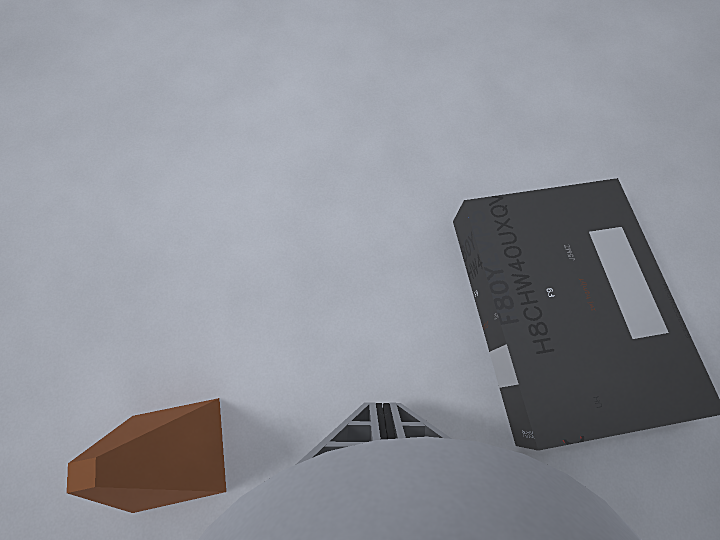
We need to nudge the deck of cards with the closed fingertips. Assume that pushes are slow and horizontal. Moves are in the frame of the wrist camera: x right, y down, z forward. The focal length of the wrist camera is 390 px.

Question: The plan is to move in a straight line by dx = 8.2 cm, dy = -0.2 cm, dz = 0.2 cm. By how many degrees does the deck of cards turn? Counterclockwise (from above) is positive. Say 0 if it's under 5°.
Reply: 34

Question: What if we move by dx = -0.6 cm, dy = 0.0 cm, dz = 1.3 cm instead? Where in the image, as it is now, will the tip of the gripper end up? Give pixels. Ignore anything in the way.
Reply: (362, 406)

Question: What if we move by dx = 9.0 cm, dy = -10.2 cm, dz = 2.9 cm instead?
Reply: (595, 145)

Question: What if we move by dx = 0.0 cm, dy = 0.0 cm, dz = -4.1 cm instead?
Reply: (392, 486)
